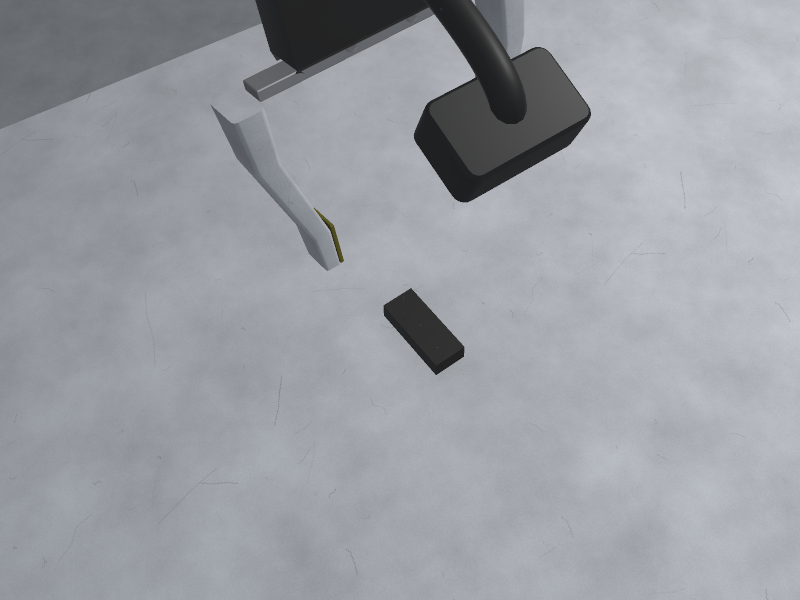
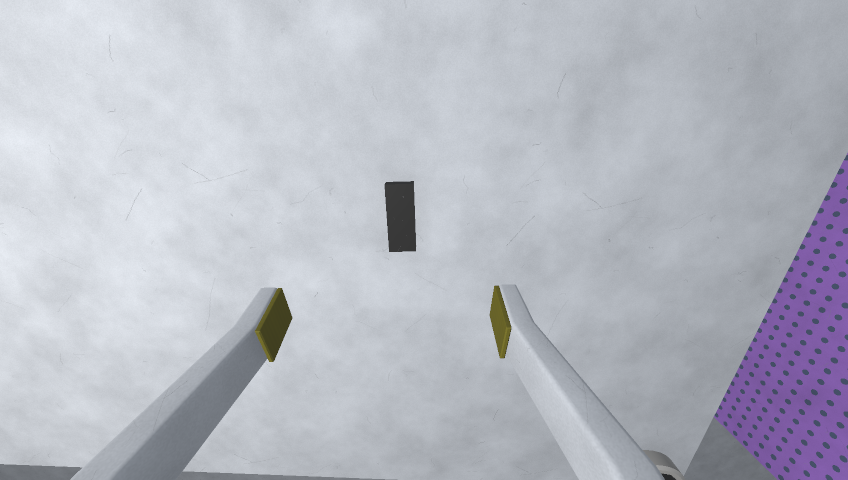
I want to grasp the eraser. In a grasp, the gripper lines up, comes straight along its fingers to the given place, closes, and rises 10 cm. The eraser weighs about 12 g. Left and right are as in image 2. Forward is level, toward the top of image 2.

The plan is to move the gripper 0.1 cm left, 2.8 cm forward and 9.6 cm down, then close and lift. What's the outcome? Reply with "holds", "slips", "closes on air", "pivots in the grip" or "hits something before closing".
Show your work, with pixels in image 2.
Open fingertips: [332, 202] and [466, 200]
Their height above the table: 2.4 cm
Way in: clear.
Between the pads: nothing. They close 0.9 cm short of it.
Answer: closes on air
